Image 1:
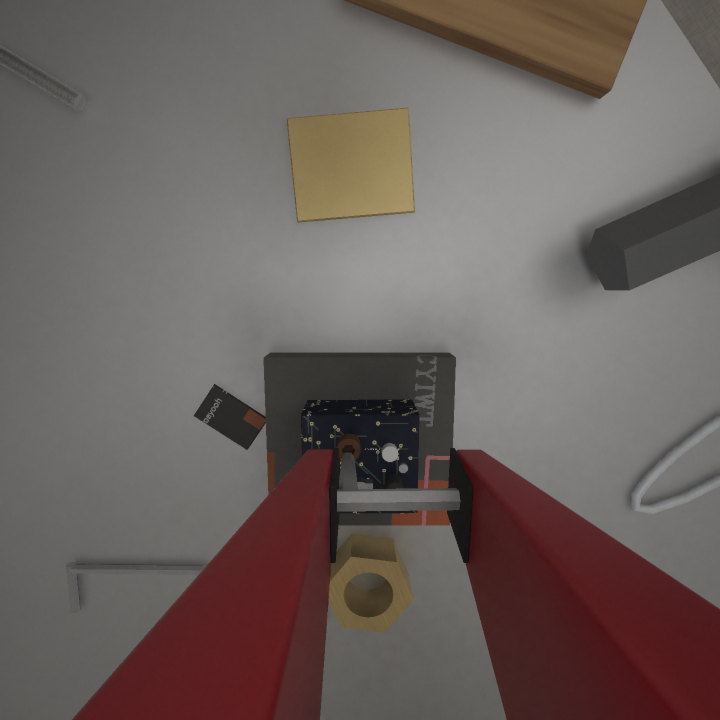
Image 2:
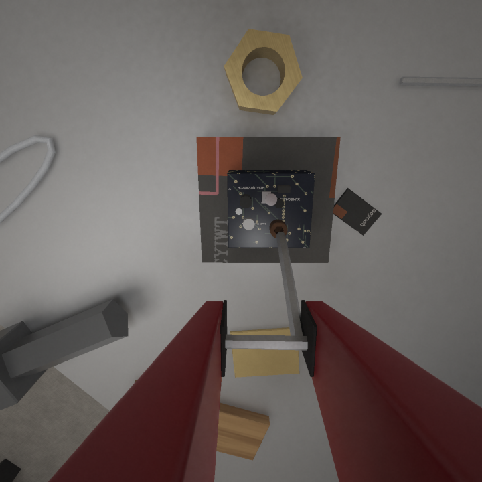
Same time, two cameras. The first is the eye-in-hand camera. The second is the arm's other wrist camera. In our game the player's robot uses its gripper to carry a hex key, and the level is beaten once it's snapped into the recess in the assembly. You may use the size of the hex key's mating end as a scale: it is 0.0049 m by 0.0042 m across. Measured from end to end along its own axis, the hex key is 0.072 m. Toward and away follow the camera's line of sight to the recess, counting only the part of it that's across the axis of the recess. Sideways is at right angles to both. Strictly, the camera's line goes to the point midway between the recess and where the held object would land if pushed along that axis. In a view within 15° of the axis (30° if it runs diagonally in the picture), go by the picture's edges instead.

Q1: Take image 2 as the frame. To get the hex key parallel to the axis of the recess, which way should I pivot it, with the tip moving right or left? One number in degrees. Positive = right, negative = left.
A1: -7
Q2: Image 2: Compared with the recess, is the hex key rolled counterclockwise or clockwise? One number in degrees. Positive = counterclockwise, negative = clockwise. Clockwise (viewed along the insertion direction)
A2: 0
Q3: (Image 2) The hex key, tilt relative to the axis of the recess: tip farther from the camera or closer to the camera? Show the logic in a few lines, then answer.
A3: Tip at (280, 235)
50 mm back along its center line: (291, 301)
If it were straight, that would be at (297, 273)
The difference has a component of 26.0 px farther from the camera
At about 2.38 px/mm, that's 26.0 / 2.38 = 10.9 mm
Its back end leans asin(10.9 / 50) = 13° that way, so its tip points closer to the camera
=> closer
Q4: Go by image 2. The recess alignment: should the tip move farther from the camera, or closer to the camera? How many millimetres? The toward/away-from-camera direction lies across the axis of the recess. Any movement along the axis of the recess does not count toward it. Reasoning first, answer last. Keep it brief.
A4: Image 2: tip at (280, 235), recess at (279, 230)
Image 1: tip at (348, 458), recess at (348, 450)
Let g be the gap along the axis, d the offset away from image 2's camera, and s the offset to the right in image 2
s ≈ -0.1 mm
In image 2 it looks 2.5 mm out along the axis: 0.3 g + 0.96 d = 2.5
In image 1 it looks 2.8 mm out along the axis: 0.36 g - 0.83 d + 0.43 s = 2.8
Solving: g = 8.1 mm, d = 0.1 mm
=> 0.1 mm closer
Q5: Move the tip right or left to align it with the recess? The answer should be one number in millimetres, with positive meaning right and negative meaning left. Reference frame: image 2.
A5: 0.1
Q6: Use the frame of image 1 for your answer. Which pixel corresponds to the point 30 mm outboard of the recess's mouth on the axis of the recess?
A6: (346, 484)
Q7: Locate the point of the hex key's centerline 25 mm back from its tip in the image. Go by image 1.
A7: (348, 468)
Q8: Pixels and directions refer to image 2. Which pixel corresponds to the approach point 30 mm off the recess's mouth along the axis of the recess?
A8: (286, 248)
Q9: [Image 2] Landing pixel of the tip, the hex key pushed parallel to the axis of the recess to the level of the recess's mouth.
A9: (279, 230)
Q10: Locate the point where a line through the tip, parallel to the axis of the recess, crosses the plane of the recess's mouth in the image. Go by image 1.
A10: (348, 450)
